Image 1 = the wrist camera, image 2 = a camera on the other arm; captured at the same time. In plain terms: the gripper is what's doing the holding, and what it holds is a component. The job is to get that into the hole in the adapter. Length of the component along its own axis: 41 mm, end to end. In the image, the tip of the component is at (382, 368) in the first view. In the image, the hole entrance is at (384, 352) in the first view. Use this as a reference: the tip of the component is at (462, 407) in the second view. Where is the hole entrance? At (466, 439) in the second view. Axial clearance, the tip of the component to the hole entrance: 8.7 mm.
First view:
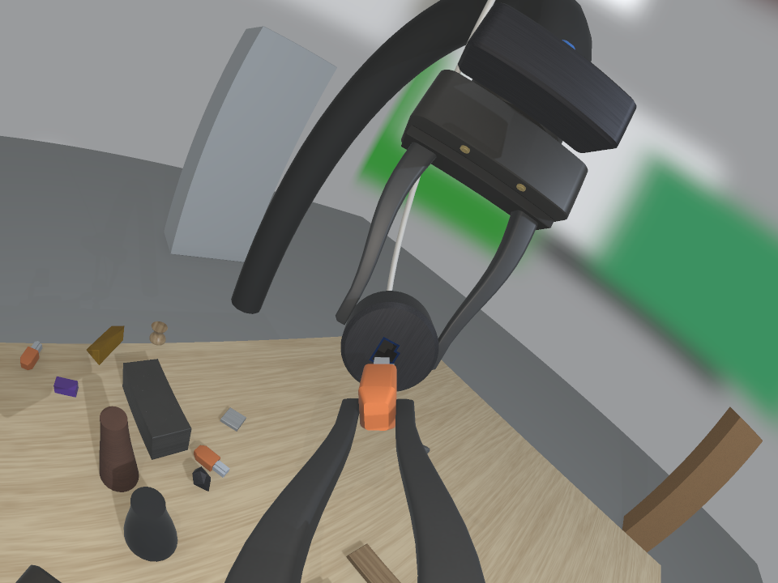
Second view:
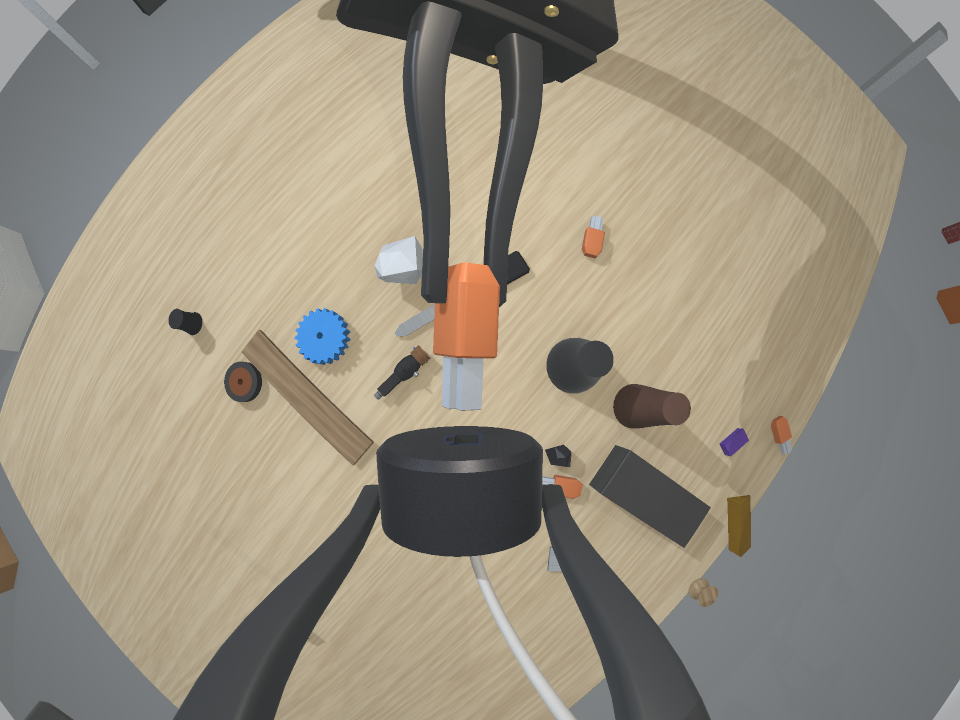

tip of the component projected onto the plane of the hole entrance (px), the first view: (382, 360)
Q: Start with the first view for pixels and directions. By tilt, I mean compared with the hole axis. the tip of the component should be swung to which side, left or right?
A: left
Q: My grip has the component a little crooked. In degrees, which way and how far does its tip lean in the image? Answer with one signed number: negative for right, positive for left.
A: -2°
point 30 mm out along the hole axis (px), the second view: (464, 334)
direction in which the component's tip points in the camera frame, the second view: [-0.04, 1.00, 0.08]
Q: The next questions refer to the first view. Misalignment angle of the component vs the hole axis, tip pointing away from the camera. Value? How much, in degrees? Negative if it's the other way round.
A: 2
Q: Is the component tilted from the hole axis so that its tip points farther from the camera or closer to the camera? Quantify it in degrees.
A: 2 degrees farther
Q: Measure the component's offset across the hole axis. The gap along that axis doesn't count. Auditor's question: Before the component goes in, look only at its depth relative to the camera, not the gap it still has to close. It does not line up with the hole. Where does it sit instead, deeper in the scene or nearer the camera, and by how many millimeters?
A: Deeper in the scene, 4 mm
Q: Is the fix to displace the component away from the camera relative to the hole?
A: No
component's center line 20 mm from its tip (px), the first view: (379, 388)
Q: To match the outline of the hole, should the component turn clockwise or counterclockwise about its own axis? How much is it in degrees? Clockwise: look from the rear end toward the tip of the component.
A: 31 degrees clockwise
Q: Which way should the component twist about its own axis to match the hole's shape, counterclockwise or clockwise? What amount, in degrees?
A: 31 degrees clockwise
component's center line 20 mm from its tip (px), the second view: (464, 339)
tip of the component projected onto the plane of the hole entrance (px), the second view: (462, 436)
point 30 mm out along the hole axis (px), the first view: (384, 383)
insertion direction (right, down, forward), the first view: [-0.01, -0.26, 0.97]
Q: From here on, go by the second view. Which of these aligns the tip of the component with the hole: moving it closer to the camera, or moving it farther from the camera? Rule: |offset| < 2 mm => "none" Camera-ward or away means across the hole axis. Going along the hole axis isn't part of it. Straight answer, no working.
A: closer
